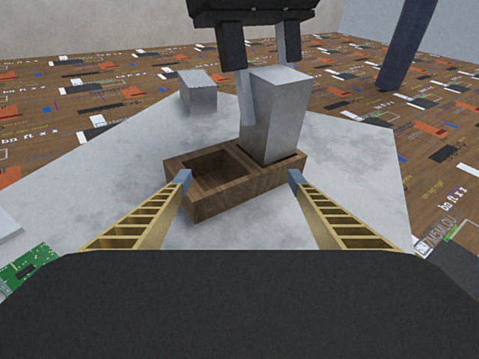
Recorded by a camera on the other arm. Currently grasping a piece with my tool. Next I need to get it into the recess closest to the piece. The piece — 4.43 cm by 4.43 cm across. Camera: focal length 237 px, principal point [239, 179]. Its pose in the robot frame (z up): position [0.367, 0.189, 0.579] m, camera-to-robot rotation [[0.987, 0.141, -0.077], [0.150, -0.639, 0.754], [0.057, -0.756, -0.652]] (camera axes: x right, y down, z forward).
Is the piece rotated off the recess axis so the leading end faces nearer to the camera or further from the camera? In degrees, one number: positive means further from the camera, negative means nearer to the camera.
0
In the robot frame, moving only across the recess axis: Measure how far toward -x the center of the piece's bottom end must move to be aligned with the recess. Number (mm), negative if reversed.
0
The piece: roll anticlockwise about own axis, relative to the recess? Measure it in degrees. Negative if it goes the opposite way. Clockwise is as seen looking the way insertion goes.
0
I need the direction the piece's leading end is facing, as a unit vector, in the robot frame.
[0.00, 0.00, -1.00]
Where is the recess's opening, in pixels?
[266, 149]
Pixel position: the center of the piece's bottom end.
[266, 149]
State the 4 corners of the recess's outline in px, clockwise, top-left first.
[235, 144], [269, 134], [298, 154], [262, 168]
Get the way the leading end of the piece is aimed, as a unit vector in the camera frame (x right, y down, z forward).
[-0.06, 0.76, 0.65]
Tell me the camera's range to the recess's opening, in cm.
26.5 cm
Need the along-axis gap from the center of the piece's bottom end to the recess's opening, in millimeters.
1
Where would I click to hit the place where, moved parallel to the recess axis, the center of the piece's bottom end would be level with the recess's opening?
[266, 149]
